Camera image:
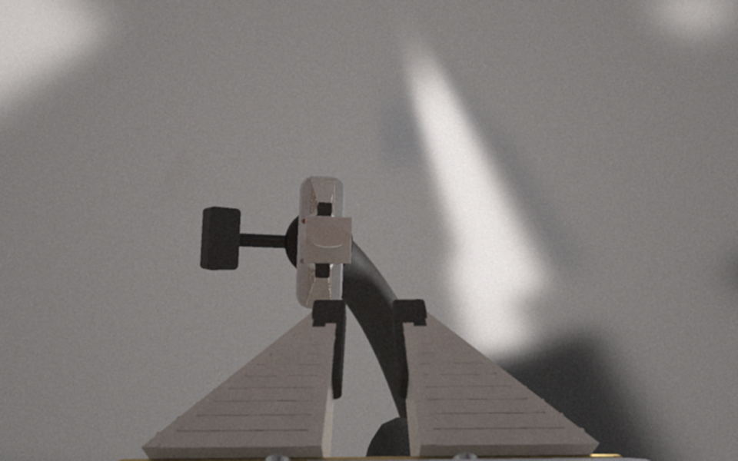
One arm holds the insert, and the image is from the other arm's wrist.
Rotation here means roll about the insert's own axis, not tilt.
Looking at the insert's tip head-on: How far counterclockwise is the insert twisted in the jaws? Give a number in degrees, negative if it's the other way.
0
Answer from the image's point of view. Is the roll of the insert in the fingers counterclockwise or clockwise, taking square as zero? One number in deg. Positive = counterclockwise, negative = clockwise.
0
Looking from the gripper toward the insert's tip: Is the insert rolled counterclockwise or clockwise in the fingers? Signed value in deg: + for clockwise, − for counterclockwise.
0
